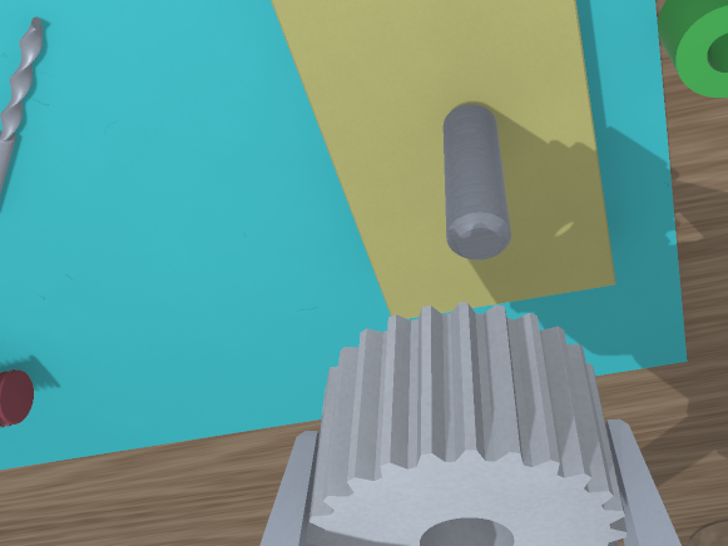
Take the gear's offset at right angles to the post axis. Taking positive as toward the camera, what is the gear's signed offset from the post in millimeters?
-9 mm
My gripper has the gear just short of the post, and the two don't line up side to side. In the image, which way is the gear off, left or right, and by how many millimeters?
Left, 5 mm
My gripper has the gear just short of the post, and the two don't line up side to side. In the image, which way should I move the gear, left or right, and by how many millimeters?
Right, 5 mm
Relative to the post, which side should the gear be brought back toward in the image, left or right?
Right
